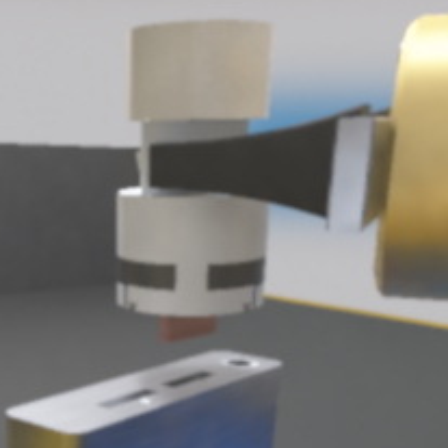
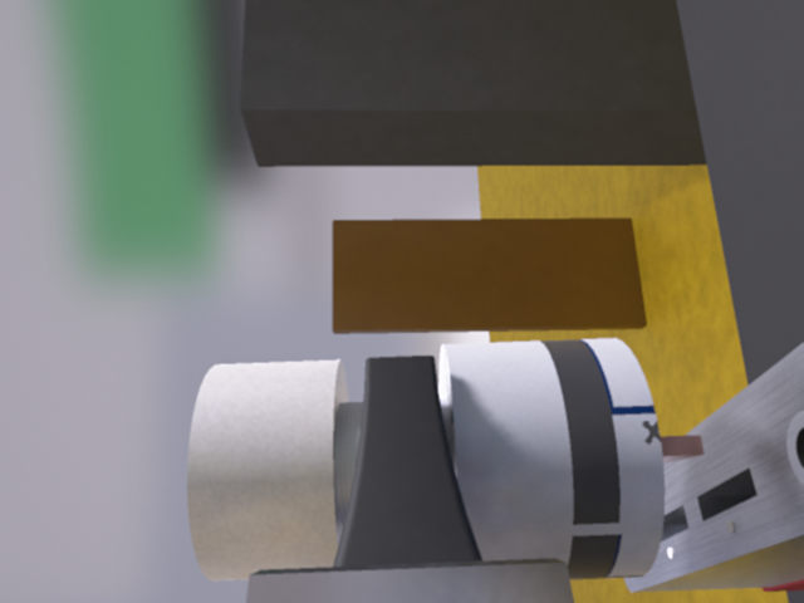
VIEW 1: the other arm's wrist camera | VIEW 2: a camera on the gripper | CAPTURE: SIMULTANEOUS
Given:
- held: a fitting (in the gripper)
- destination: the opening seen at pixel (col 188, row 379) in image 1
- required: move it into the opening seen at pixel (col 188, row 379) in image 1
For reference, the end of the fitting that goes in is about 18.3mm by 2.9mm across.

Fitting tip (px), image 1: x=188, y=337
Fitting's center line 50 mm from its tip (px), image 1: x=196, y=137
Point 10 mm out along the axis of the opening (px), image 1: x=191, y=341
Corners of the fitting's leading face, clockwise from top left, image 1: x=160, y=341, x=206, y=331, x=214, y=333, x=168, y=343
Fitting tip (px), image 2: x=680, y=451
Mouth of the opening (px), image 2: x=724, y=496
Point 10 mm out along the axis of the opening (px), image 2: x=665, y=498
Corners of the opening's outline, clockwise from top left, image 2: x=696, y=497, x=749, y=467, x=757, y=495, x=702, y=521
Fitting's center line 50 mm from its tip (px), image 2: x=369, y=463
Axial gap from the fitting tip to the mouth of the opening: 9.1 mm
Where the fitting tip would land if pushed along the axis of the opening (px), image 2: x=735, y=449
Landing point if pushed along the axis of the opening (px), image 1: x=185, y=370
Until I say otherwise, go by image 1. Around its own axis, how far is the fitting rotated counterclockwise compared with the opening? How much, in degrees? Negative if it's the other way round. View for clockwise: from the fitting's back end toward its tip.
-10.8
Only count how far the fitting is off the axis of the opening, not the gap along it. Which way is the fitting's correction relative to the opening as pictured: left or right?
Right
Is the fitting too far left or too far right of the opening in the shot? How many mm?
Left, 0.9 mm
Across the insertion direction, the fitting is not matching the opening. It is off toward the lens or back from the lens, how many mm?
Back from the lens, 9.2 mm.
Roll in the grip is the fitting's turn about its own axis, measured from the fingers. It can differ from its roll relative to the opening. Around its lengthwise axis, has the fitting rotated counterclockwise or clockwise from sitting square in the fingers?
Clockwise
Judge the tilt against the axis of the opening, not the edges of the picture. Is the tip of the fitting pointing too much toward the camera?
No
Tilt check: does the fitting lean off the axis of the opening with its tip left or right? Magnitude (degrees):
Right, 1.7 degrees
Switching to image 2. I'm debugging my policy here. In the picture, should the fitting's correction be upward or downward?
Downward
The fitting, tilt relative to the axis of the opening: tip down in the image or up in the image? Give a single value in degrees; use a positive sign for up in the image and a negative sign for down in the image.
0.6
